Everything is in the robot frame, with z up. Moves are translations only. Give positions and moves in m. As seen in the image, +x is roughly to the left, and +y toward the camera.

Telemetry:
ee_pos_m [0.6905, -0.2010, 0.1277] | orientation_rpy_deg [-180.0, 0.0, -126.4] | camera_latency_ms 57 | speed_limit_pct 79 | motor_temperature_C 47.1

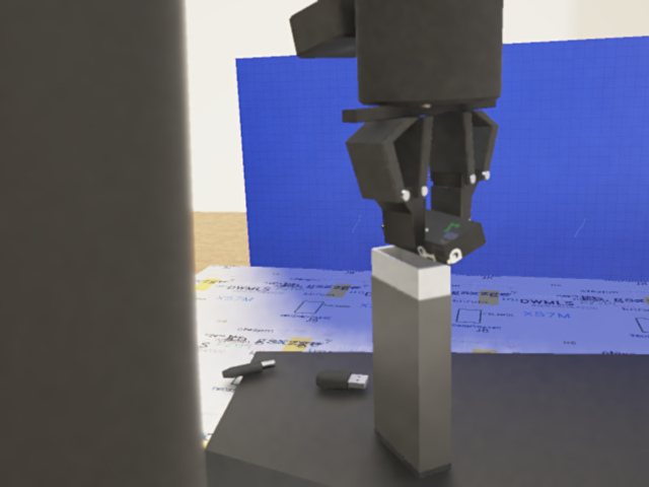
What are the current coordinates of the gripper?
[0.6905, -0.2010, 0.1277]
